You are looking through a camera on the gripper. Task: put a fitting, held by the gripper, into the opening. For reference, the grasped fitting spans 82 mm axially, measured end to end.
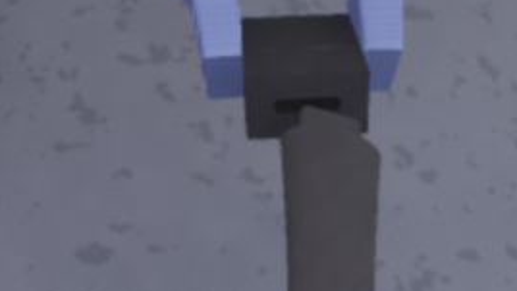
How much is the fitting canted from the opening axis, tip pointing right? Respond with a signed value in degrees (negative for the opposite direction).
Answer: 8
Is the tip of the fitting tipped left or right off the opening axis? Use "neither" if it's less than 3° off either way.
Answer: right
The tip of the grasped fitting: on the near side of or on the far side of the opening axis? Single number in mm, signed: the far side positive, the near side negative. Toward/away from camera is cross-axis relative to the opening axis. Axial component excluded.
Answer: 0.6
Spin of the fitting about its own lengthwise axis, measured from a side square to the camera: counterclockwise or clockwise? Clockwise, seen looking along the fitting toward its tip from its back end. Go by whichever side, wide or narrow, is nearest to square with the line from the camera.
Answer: clockwise
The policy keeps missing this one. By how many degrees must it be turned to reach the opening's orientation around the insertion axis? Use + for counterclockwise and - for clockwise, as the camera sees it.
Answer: 19°
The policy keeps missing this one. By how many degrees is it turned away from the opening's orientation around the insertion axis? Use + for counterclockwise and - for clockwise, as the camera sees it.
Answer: -19°
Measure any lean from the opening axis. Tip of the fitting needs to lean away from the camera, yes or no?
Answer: Yes
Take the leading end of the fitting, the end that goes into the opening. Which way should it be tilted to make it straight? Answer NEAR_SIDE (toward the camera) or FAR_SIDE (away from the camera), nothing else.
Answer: FAR_SIDE
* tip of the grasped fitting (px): [330, 116]
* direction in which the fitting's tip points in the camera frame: [-0.01, -0.79, 0.62]
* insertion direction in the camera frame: [-0.12, -0.67, 0.73]
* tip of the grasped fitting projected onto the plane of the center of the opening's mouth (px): [328, 105]
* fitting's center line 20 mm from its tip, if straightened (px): [349, 192]
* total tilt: 12°
